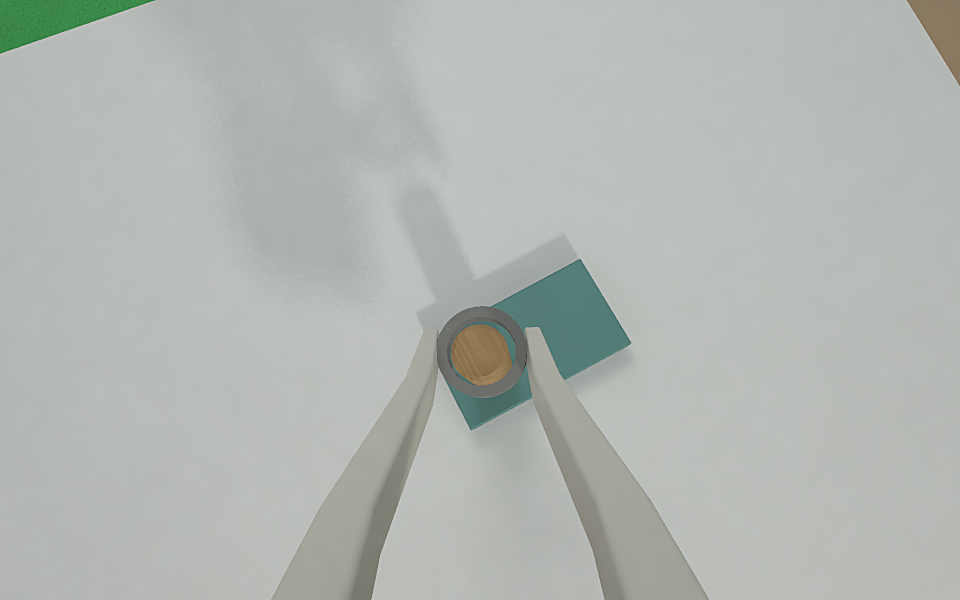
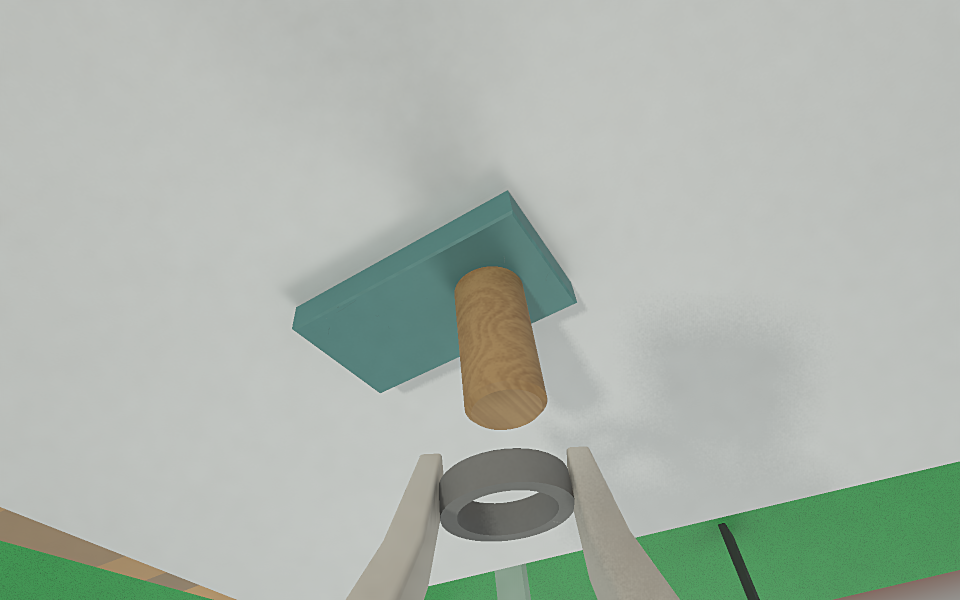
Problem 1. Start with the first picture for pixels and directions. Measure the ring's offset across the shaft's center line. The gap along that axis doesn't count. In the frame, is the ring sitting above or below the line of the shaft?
Below
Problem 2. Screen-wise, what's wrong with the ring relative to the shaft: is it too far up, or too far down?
It's too far down on the screen.
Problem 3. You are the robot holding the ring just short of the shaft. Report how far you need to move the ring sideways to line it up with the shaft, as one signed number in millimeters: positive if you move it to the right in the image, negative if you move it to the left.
-2.9 mm
